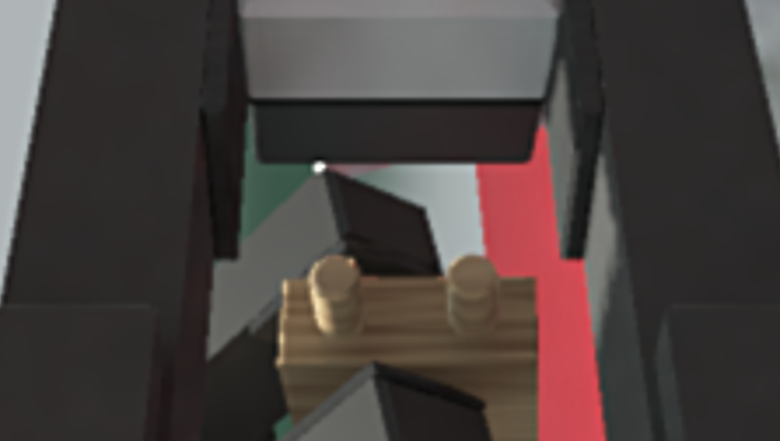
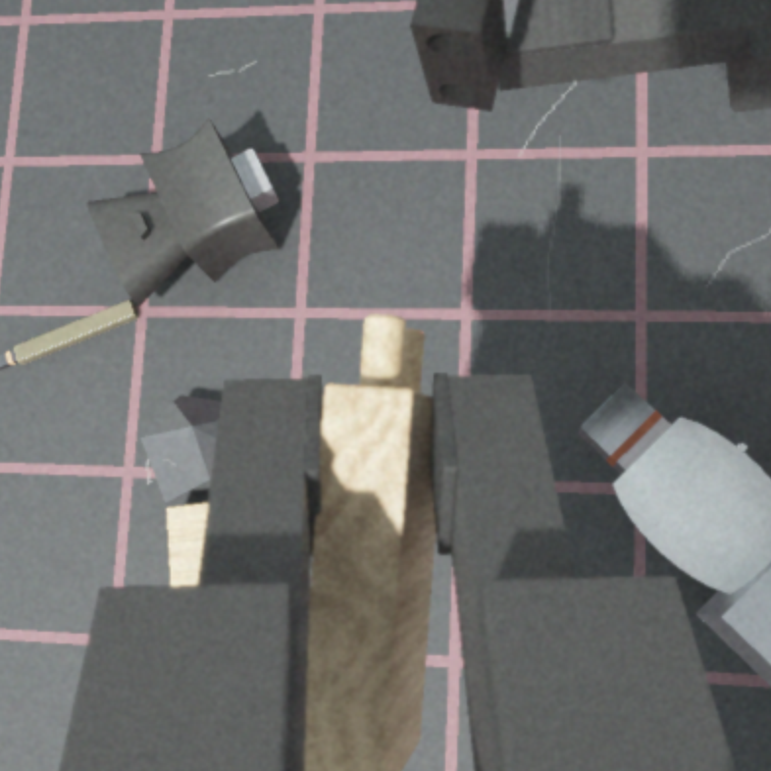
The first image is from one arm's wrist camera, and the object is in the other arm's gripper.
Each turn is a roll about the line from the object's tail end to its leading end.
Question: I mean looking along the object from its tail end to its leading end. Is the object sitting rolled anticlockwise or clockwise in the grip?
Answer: anticlockwise
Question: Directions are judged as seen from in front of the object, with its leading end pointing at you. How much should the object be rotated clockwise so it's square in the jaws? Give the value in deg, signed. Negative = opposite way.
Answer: -14
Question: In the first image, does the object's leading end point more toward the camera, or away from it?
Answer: toward
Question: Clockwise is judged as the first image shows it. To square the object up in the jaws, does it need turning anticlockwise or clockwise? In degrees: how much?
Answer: 14° anticlockwise
